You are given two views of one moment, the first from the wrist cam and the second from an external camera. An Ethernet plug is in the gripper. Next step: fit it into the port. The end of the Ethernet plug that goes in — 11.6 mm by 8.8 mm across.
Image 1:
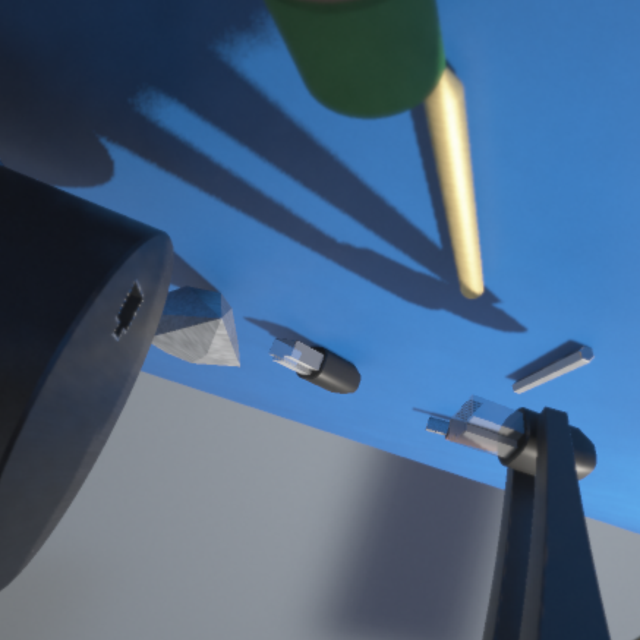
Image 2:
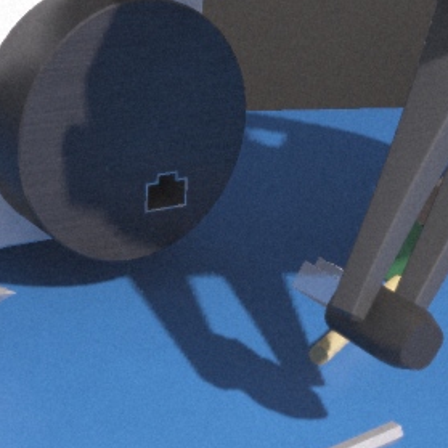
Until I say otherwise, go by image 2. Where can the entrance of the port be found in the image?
(166, 194)
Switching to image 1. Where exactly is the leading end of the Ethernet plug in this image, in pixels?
(460, 417)
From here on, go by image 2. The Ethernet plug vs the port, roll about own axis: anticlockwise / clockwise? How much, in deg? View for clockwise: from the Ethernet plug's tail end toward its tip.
31° clockwise
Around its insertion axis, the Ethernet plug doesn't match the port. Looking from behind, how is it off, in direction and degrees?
Clockwise by 31°
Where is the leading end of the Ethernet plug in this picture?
(313, 281)
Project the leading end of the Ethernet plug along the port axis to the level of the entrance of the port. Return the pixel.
(166, 195)
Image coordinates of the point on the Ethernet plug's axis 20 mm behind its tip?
(365, 312)
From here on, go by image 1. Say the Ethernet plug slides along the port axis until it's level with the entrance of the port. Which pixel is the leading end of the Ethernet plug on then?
(130, 306)
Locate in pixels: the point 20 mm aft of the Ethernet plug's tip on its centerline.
(527, 440)
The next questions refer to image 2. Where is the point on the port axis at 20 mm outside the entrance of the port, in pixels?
(205, 217)
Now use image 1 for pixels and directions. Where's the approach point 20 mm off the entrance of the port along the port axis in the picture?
(248, 347)
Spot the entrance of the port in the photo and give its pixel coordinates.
(130, 307)
